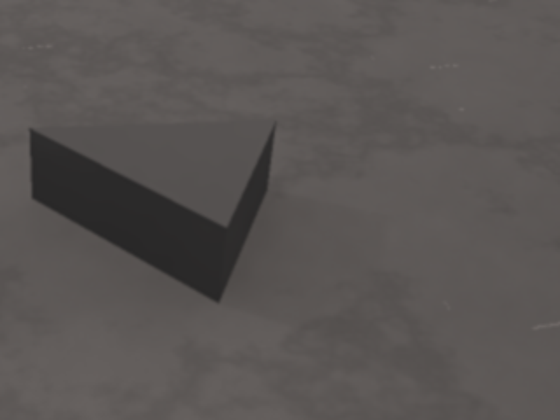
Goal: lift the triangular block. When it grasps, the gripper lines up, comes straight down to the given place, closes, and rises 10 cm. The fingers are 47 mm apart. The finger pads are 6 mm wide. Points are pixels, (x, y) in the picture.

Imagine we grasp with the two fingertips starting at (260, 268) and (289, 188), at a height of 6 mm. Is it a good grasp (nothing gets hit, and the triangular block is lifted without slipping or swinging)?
No.
